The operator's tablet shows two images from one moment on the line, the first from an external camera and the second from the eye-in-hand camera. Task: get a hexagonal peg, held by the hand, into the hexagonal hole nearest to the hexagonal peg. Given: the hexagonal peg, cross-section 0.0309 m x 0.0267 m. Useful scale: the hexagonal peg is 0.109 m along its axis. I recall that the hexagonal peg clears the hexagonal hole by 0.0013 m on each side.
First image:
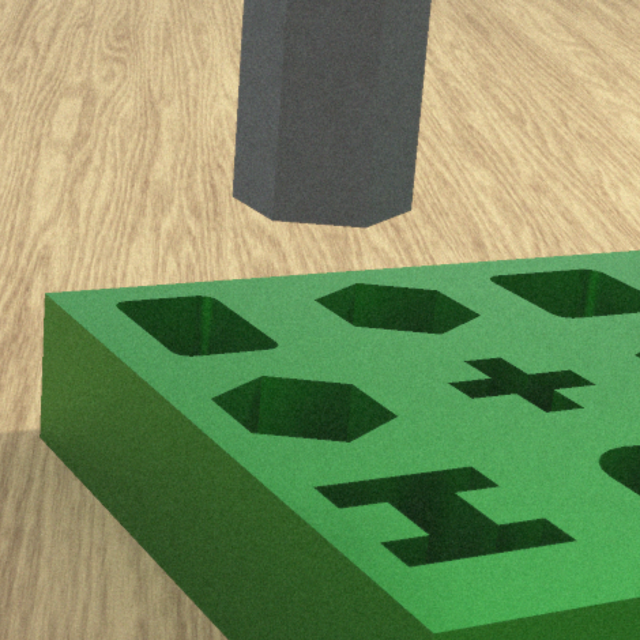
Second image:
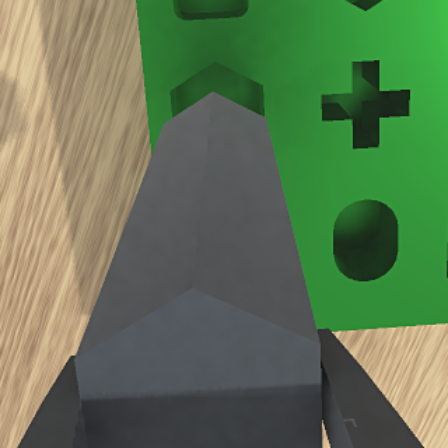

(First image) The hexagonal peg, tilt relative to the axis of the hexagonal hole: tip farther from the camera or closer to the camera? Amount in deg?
1° farther
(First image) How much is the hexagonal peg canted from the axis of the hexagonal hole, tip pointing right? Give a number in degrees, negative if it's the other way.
1
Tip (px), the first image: x=321, y=203
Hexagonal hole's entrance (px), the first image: x=304, y=407
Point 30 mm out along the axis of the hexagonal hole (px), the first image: x=318, y=246
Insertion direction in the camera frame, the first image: [-0.08, 0.93, 0.36]
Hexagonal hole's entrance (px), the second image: x=218, y=114
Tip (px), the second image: x=216, y=148
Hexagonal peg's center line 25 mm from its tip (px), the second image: x=215, y=178
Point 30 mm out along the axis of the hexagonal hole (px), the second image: x=218, y=138
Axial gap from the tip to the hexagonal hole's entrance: 38.0 mm
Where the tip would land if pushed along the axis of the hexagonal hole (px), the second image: x=216, y=117
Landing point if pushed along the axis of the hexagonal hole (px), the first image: x=303, y=409
